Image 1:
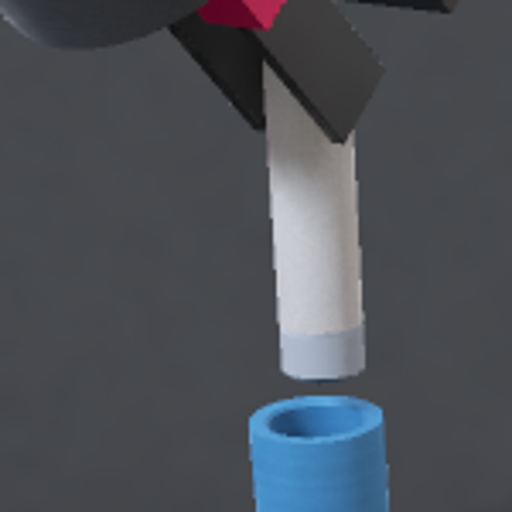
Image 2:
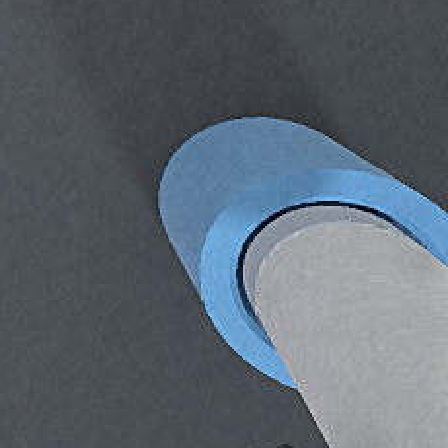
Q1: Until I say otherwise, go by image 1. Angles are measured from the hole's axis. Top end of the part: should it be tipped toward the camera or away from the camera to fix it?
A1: toward

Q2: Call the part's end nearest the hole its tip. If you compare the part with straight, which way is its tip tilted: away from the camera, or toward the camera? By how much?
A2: Toward the camera, 3 degrees

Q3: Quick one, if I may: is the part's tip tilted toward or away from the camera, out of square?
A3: Toward

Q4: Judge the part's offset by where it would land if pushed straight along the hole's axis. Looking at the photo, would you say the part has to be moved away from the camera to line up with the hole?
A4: No

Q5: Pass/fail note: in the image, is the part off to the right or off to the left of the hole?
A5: Off to the right
